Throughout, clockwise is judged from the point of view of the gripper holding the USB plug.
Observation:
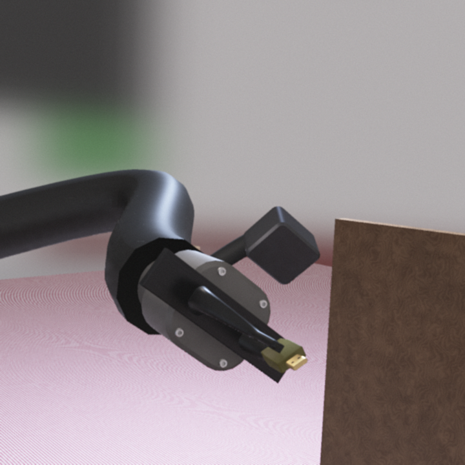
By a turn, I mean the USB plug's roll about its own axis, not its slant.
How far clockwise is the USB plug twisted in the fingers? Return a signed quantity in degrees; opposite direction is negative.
-25
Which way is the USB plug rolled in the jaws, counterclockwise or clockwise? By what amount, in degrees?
counterclockwise, 25°
